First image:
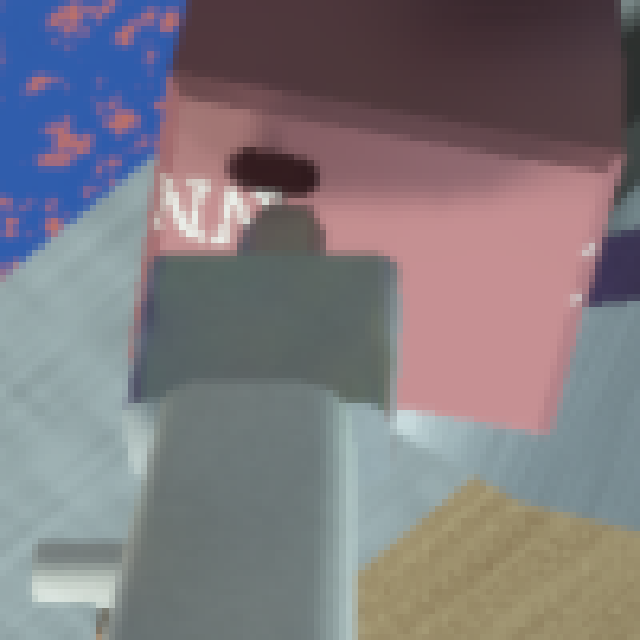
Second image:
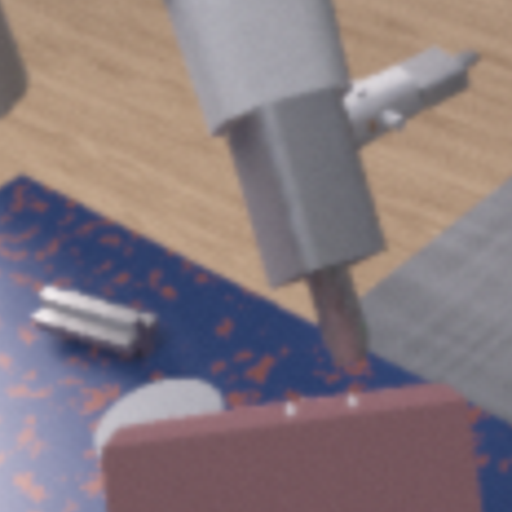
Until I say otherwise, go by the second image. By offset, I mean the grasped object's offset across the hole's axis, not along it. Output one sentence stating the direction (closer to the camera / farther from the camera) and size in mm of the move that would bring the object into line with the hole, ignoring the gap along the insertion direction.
Move it 1.3 mm farther from the camera.
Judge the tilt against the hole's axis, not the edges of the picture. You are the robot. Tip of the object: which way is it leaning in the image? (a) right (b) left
a
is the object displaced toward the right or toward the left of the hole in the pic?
toward the left
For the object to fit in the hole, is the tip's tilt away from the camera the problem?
Yes
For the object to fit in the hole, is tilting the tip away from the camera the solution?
No
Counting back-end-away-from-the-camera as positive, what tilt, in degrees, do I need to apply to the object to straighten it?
2 degrees
